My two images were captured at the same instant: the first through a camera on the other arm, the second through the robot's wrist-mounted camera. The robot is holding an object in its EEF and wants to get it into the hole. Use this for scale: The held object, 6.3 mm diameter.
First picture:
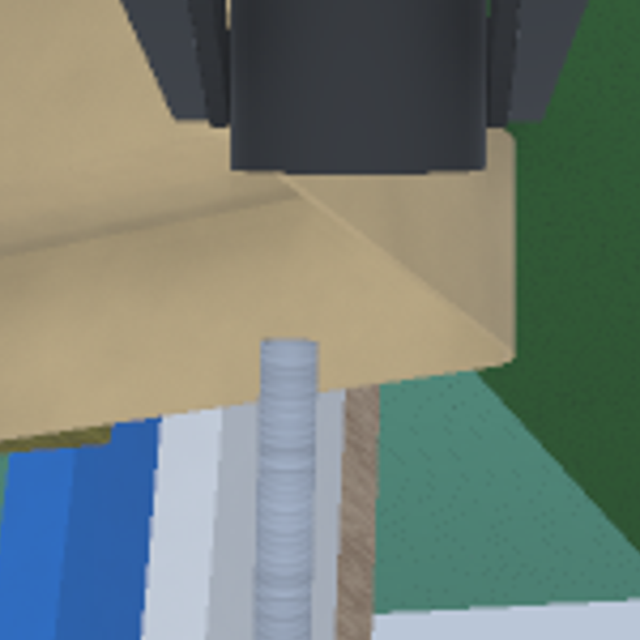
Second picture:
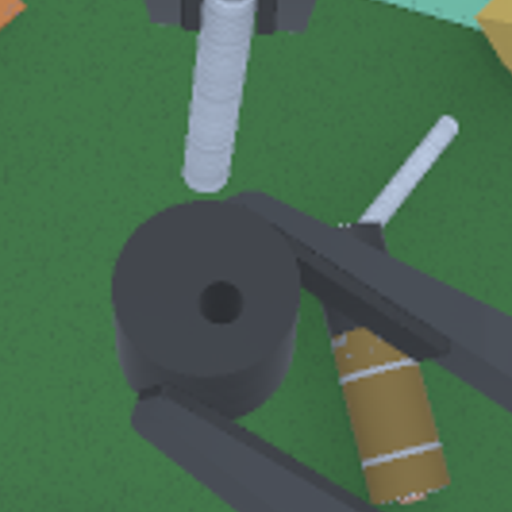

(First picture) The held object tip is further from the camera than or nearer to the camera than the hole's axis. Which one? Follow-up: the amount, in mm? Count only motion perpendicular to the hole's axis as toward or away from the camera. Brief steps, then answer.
The first picture: tip at (289, 341), hole at (374, 169)
The second picture: tip at (205, 172), hole at (221, 302)
Let g be the gap along the axis, d the offset away from the first picture's camera, and s the offset to the right in the first picture
s ≈ -9.1 mm
In the first picture it looks 18.6 mm out along the axis: 1.0 g - 0.05 d = 18.6
In the second picture it looks -2.8 mm across the axis (right is positive): -0.93 d - 0.36 s = -2.8
Solving: g = 18.9 mm, d = 6.5 mm
Answer: further, 6.5 mm

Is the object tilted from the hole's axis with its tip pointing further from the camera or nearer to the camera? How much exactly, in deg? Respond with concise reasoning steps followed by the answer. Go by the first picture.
Tip at (289, 341)
30 mm back along its center line: (282, 622)
If it were straight, that would be at (289, 618)
The difference has a component of 4.3 px nearer to the camera
At about 2.67 px/mm, that's 4.3 / 2.67 = 1.6 mm
Its rear end leans asin(1.6 / 30) = 3° that way, so its tip points further from the camera
Answer: further, 3 degrees
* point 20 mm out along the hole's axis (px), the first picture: (374, 359)
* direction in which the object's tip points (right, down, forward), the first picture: [0.02, -1.00, 0.06]
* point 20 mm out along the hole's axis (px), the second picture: (223, 241)
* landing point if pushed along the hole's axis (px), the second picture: (204, 233)
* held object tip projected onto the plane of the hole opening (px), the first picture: (289, 167)
